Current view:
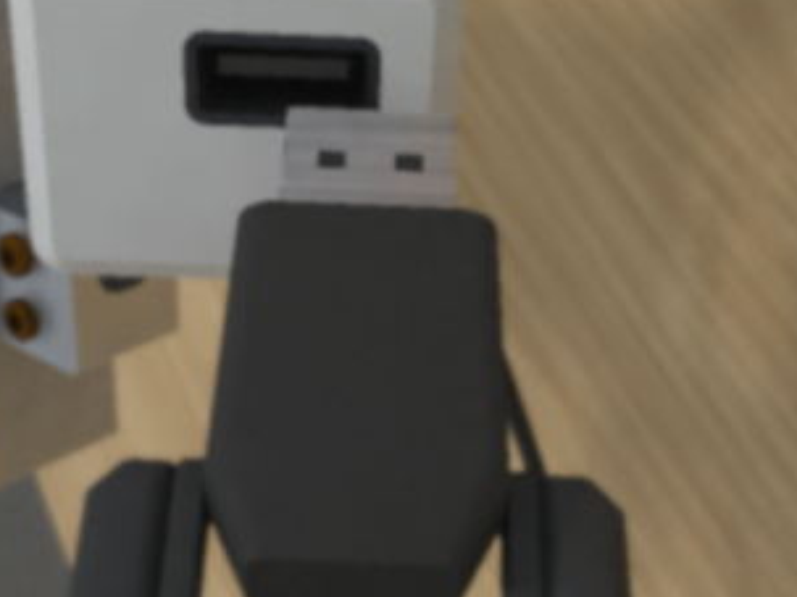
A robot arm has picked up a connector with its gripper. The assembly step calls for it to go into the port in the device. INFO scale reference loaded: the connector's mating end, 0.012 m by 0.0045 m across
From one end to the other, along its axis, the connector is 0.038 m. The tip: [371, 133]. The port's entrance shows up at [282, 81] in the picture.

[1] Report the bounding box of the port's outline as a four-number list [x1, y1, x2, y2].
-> [195, 43, 368, 118]
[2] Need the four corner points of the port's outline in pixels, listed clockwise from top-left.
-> [195, 43], [368, 50], [366, 118], [197, 112]
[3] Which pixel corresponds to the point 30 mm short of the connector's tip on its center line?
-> [357, 468]
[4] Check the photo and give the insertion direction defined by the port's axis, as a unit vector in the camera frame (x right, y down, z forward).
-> [-0.01, -0.46, 0.89]
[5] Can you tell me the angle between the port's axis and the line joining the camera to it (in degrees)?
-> 15.4°
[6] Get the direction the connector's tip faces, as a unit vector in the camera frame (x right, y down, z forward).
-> [0.02, -0.76, 0.65]
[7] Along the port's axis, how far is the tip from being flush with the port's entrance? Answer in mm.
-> 3.6 mm
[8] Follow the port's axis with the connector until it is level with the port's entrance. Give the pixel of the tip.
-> [371, 119]
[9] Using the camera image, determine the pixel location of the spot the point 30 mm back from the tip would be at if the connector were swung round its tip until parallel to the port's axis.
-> [371, 307]
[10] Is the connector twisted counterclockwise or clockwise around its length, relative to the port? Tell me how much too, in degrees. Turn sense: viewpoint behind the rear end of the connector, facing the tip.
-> 0.0°
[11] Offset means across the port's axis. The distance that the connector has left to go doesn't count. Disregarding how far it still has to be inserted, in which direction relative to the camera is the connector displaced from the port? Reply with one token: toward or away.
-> away
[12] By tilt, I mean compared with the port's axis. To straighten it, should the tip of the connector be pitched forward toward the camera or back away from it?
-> The tip should be pitched back away from the camera.
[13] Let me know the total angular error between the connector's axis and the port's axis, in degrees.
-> 21.8°
